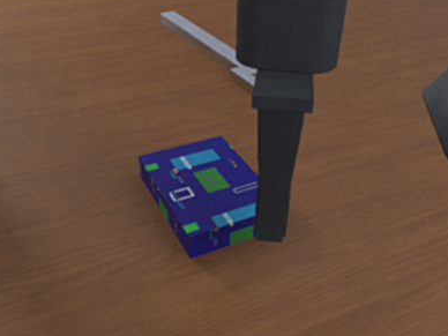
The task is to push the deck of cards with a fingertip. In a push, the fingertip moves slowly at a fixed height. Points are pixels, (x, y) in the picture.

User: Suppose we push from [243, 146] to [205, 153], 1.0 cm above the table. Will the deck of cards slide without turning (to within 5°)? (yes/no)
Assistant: no
